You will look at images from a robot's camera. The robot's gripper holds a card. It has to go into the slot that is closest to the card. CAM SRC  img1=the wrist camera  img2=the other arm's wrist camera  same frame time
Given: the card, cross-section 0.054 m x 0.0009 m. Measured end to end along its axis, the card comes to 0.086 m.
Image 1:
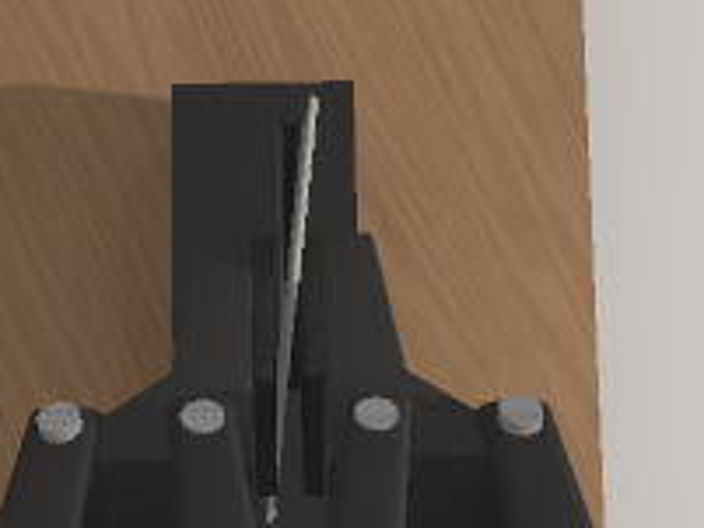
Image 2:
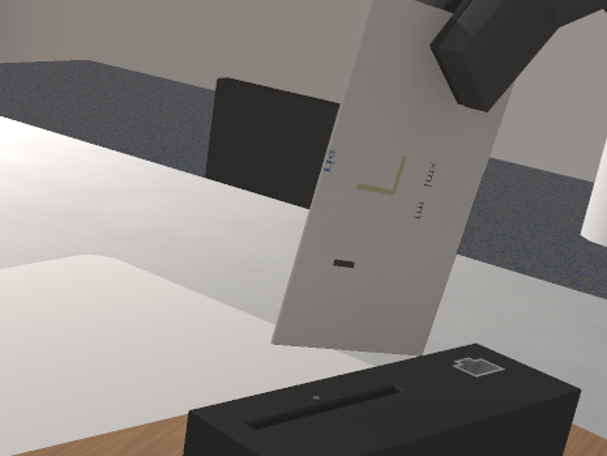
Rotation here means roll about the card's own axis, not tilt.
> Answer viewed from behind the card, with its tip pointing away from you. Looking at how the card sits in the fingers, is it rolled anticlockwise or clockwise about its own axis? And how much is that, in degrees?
7° clockwise
